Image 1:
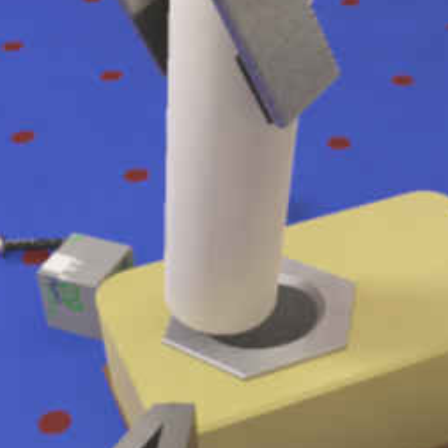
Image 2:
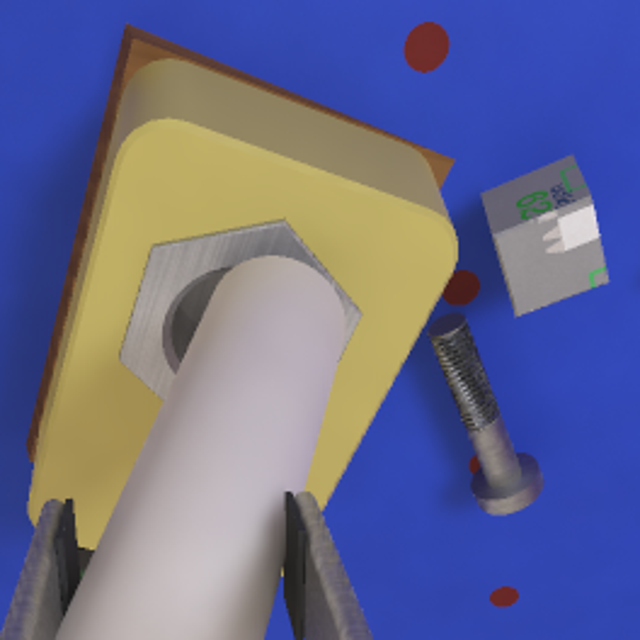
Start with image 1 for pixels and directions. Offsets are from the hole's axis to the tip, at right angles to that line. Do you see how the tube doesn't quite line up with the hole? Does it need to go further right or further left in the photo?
It needs to go further right.
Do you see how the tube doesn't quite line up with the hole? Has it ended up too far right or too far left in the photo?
It's ended up too far left.
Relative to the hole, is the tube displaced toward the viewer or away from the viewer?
Away from the viewer
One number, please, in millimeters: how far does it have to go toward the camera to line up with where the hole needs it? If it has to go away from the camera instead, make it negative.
+2.3 mm
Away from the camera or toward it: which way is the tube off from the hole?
away
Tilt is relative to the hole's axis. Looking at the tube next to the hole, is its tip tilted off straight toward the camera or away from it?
Its tip is tilted off away from the camera.
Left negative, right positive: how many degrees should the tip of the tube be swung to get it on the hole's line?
7.6°
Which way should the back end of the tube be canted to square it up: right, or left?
It should be canted left.
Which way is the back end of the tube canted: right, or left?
It's canted right.
